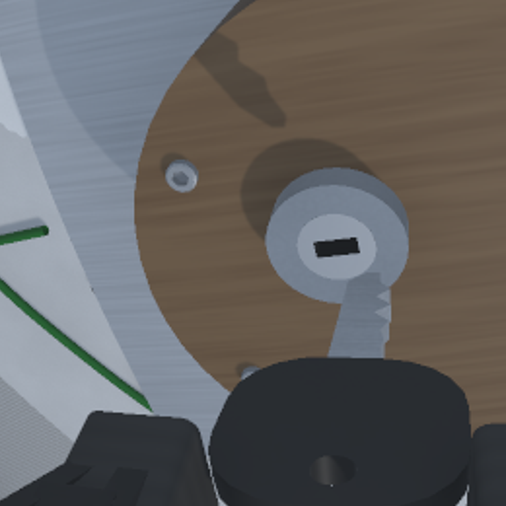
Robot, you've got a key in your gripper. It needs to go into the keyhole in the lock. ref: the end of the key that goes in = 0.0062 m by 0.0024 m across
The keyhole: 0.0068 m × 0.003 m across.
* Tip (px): (373, 280)
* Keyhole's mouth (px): (336, 247)
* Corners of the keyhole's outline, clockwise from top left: (312, 242), (356, 236), (360, 253), (317, 257)
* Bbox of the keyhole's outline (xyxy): [312, 236, 360, 257]
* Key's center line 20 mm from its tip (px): (359, 354)
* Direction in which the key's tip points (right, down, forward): [0.04, -0.28, 0.96]
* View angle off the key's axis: 25°
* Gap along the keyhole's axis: 11.6 mm
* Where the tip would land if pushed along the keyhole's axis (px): (376, 234)
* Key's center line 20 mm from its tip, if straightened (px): (365, 384)

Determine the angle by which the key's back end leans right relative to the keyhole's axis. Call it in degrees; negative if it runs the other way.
-3

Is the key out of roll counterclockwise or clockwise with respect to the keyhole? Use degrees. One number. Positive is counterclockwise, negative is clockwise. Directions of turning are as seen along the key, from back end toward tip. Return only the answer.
-8

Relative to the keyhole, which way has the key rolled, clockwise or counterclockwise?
Clockwise

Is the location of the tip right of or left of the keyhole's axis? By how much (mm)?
5.8 mm right

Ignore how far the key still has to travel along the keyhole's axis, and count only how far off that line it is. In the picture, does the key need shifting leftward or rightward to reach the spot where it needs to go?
It needs shifting leftward.

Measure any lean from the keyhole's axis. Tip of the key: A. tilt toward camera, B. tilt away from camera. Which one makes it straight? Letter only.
A

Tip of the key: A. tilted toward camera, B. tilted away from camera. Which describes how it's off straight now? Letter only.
B

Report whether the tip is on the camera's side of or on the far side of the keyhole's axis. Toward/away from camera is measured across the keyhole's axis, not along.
Camera's side

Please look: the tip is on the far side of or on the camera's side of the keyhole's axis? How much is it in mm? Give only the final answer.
3.3 mm to the camera's side
